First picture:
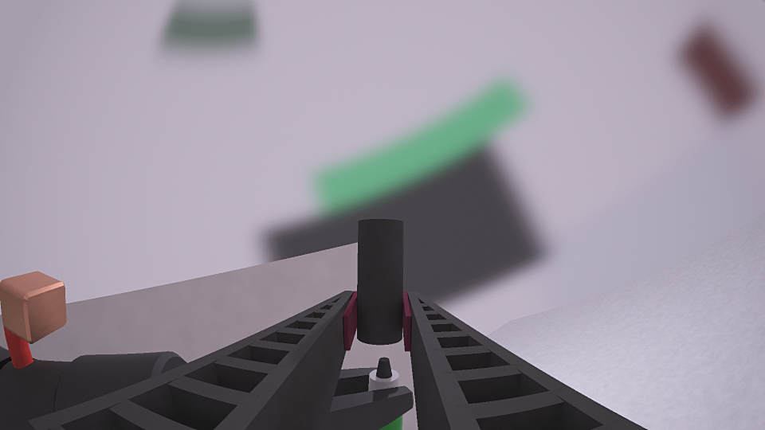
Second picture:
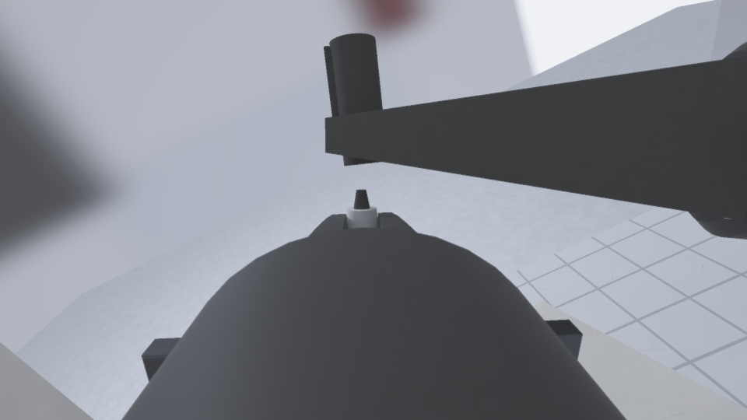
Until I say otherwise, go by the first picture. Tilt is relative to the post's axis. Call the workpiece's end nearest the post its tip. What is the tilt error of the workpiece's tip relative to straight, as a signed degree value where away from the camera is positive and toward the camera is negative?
-5°

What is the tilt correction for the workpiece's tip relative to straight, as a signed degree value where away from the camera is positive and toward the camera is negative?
+5°

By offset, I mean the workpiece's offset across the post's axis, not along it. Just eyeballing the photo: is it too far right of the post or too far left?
It's too far left.

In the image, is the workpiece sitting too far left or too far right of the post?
Left

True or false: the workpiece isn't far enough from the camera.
True
